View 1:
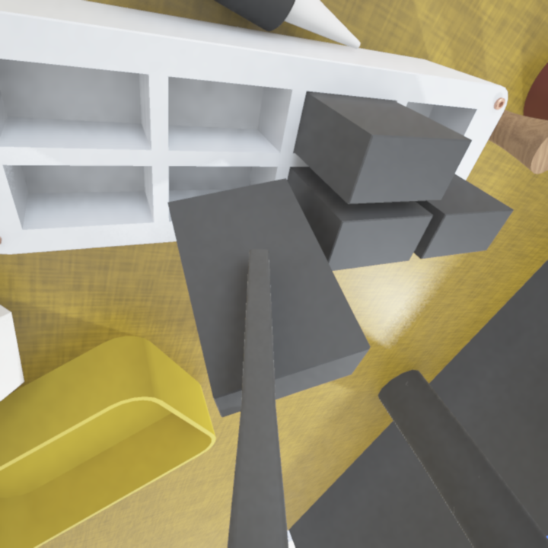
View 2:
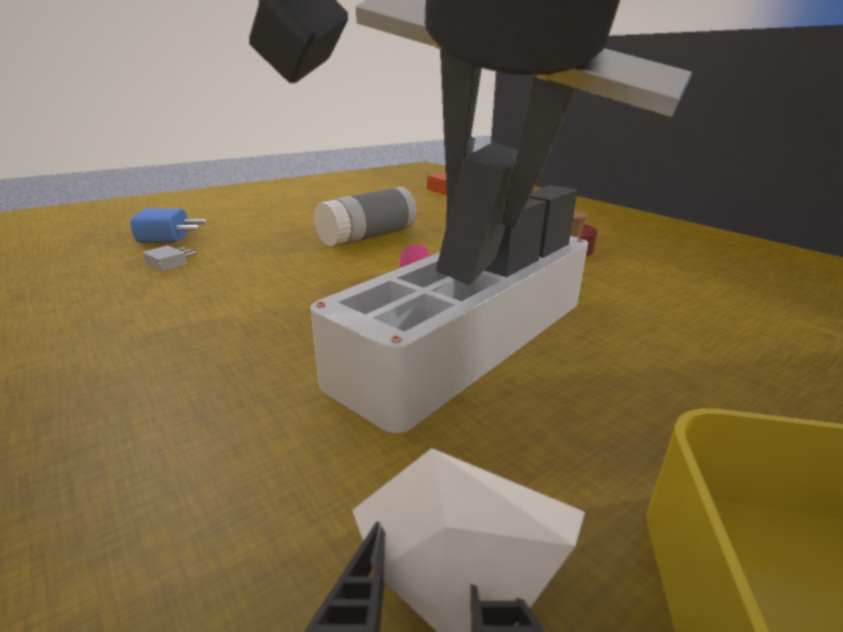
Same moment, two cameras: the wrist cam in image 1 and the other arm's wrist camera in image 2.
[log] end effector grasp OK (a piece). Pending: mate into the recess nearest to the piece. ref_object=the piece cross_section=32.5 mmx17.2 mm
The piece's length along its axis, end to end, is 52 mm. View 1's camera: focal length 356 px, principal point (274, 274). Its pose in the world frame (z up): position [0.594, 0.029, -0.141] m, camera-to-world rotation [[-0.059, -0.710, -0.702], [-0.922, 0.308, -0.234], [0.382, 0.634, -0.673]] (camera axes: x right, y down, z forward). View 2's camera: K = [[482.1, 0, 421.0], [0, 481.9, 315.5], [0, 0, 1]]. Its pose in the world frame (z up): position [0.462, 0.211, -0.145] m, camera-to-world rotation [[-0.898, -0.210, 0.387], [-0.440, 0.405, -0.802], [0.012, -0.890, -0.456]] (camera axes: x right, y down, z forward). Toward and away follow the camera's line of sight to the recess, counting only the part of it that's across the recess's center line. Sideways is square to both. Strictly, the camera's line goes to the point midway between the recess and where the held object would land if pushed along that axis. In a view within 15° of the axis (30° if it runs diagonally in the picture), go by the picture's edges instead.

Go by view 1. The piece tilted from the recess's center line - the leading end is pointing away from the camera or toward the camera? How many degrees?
Toward, 12°
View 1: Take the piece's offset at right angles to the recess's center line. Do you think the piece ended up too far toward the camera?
Yes
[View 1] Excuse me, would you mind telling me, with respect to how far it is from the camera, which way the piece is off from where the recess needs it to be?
Too near the camera
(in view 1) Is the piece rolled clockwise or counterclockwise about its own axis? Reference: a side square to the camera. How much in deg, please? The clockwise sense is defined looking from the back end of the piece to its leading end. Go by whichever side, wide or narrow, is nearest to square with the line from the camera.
Clockwise, 10°
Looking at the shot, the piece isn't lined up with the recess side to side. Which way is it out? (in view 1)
Left
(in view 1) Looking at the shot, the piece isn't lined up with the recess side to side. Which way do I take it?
Right
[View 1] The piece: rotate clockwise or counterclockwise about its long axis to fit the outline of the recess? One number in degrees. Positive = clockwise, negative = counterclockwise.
+14
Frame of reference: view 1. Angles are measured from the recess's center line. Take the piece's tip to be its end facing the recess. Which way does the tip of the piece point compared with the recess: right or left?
Right
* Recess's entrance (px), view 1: (223, 193)
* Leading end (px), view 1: (230, 211)
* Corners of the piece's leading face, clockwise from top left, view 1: (167, 201), (285, 177), (282, 219), (179, 242)
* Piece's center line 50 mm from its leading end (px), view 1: (289, 376)
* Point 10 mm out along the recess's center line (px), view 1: (233, 210)
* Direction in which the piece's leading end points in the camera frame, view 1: [-0.32, -0.80, 0.51]
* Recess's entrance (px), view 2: (467, 285)
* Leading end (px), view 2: (466, 264)
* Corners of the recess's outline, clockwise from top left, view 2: (430, 290), (472, 270), (502, 280), (461, 301)
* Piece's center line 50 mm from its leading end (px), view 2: (496, 160)
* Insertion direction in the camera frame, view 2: [-0.01, 0.89, 0.46]
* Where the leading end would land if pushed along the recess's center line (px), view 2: (465, 285)
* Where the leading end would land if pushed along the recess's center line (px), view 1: (220, 193)
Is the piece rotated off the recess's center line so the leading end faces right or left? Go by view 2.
Left
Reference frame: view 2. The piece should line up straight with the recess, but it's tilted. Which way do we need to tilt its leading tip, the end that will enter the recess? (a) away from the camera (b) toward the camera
b
